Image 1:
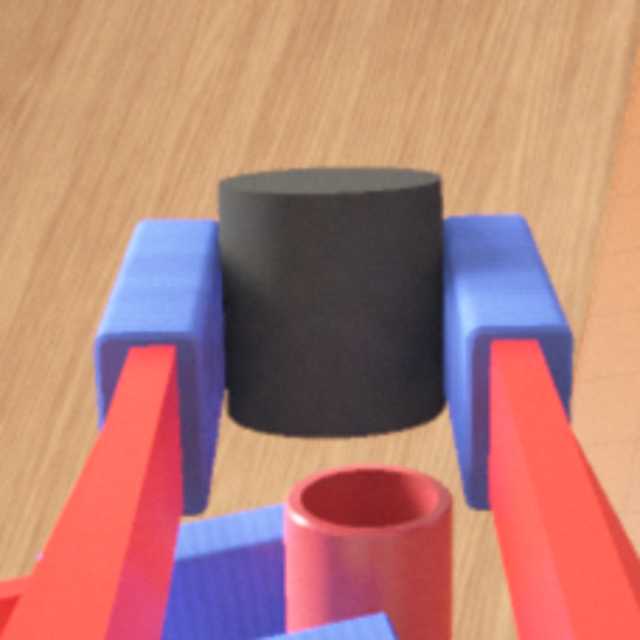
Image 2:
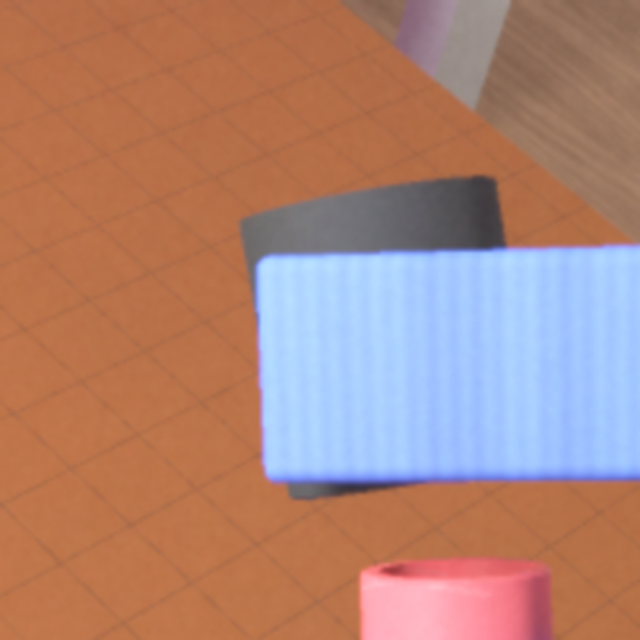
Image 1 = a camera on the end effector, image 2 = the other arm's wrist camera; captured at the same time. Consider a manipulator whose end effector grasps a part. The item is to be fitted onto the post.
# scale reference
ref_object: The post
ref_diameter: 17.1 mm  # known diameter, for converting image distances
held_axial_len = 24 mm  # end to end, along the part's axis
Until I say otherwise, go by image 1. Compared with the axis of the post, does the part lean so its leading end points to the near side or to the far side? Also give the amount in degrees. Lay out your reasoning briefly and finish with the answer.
If it were straight, the part would be seen about 68° from end-on
It's seen about 75° from end-on
Its tail end leans 75 - 68 = 7° to the far side, so its leading end points to the near side
Answer: 7 degrees to the near side
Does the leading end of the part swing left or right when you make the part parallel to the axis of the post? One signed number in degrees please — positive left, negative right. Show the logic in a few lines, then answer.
Leading end at [336, 410]
20 mm back along its center line: [330, 214]
If it were straight, that would be at [333, 220]
The difference has a component of 2.6 px left
At about 10.19 px/mm, that's 2.6 / 10.19 = 0.3 mm
Its tail end leans asin(0.3 / 20) = 1° that way, so its leading end points right
Answer: 1
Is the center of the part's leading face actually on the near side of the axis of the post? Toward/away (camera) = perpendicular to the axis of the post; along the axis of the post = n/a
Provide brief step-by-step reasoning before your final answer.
Image 1: leading end at [336, 410], post at [368, 497]
Image 2: leading end at [414, 477], post at [455, 568]
Let g be the gap along the axis, d the offset away from image 1's camera, and s the offset to the right in image 1
s ≈ -3.2 mm
In image 1 it looks 8.7 mm out along the axis: 0.91 g + 0.42 d = 8.7
In image 2 it looks -3.3 mm across the axis (right is positive): -0.98 d + 0.19 s = -3.3
Solving: g = 8.3 mm, d = 2.7 mm
Answer: no
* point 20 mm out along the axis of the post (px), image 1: [367, 309]
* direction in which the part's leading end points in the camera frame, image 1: [0.03, 0.98, 0.18]
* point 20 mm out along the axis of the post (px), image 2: [448, 339]
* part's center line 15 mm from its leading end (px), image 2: [384, 303]
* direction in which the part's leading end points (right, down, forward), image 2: [0.17, 0.97, 0.19]
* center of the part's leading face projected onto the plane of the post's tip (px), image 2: [418, 573]
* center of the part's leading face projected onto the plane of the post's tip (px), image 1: [337, 485]
